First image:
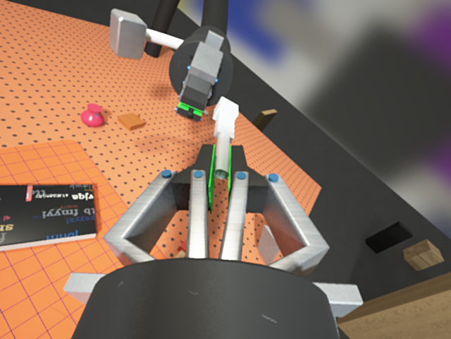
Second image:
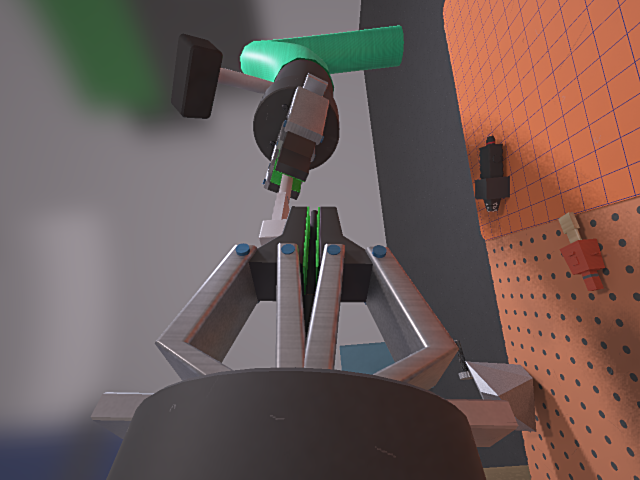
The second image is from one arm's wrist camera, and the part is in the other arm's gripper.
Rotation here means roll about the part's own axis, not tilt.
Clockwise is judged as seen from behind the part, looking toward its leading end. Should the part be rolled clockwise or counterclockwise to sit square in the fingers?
counterclockwise
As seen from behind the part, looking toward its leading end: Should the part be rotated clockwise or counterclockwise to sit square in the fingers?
counterclockwise
